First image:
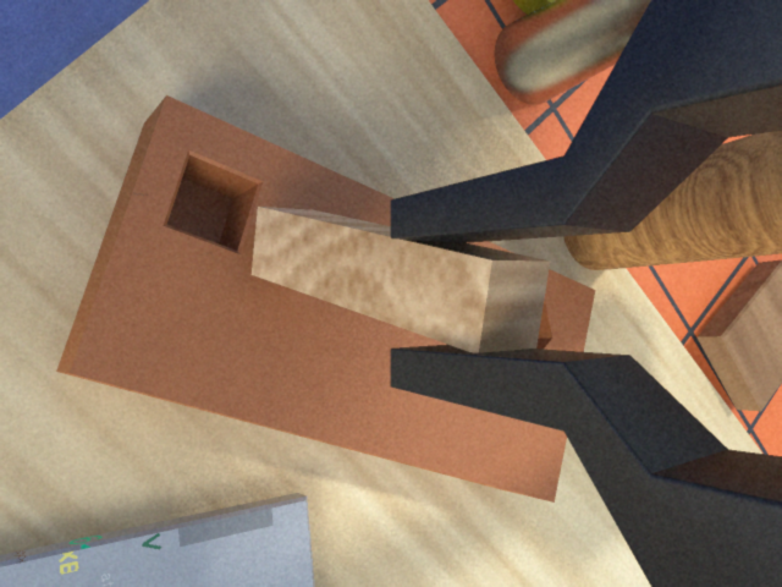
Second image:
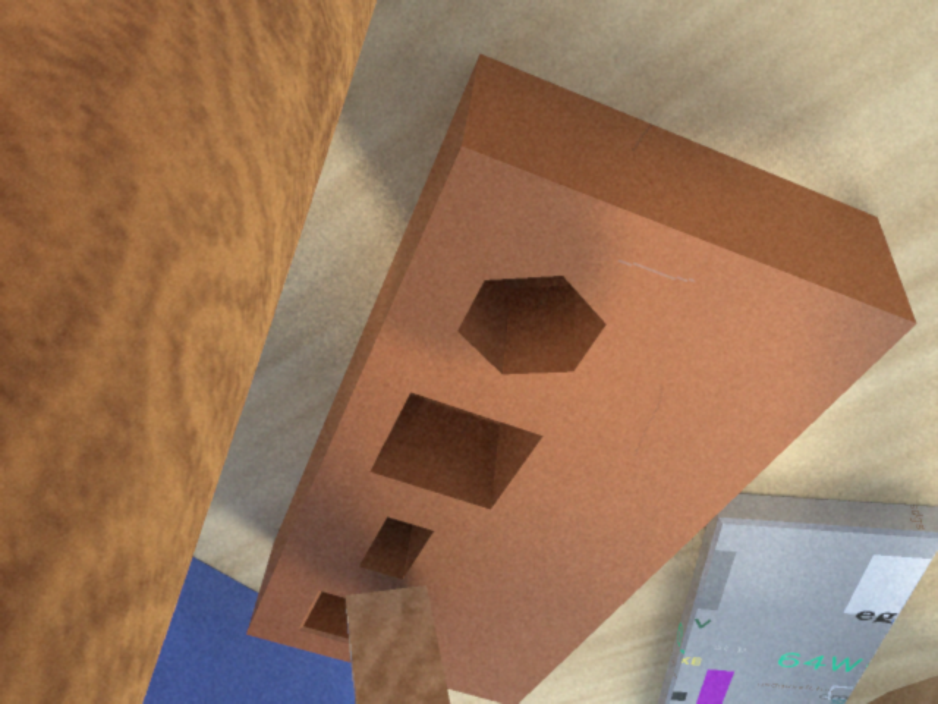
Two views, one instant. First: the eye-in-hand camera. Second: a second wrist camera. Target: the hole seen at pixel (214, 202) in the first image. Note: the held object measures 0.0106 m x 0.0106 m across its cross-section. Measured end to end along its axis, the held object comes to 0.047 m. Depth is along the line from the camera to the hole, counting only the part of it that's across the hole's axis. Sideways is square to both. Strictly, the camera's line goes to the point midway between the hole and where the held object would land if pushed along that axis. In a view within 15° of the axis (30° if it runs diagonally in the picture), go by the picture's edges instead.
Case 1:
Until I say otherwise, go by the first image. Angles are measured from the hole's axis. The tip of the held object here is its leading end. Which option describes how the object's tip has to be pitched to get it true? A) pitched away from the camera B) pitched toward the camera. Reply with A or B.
A

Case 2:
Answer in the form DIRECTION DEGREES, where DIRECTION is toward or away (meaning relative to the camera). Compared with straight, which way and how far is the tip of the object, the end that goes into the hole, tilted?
toward 5

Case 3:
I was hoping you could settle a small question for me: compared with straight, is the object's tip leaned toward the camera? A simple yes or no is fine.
Yes

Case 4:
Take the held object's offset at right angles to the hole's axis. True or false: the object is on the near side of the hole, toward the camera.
False

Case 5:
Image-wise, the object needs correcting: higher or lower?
Higher

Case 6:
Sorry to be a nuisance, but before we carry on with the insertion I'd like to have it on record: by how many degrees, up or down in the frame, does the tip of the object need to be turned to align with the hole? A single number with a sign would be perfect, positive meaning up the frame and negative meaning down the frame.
-20°

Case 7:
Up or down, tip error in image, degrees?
Up 20°

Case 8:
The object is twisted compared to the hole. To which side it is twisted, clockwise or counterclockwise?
Counterclockwise

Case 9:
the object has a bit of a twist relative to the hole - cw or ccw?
ccw

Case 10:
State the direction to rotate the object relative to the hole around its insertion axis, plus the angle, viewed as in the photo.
clockwise, 19°
